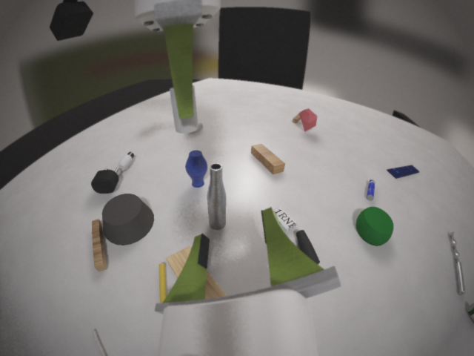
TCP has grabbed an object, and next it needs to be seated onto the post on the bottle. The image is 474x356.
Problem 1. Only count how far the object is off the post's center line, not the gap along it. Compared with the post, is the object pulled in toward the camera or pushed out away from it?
Pulled in

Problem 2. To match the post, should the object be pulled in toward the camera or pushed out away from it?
Pushed out

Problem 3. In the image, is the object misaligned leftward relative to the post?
Yes
